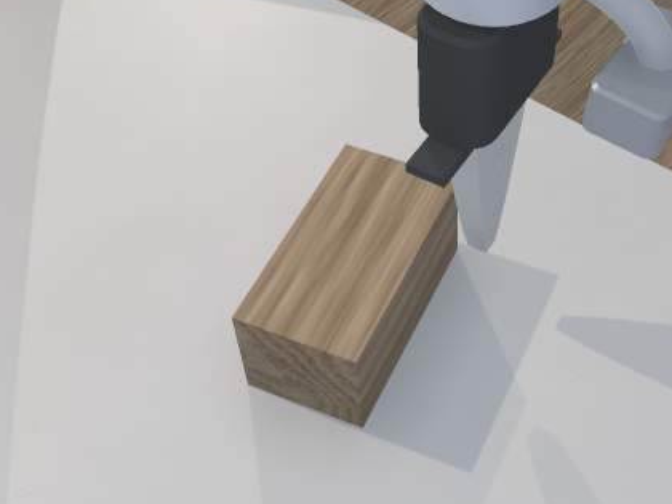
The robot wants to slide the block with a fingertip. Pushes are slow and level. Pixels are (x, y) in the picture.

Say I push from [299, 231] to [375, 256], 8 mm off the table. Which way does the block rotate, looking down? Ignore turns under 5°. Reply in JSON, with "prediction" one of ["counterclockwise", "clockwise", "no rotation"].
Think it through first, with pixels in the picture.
In the picture, it goes mostly right.
The center of mass is at [353, 280]. Projected to the push's height, it's at [356, 304].
The push's line passes above the center of mass.
Pushing right, above the center of mass, turns it clockwise.
Answer: {"prediction": "clockwise"}
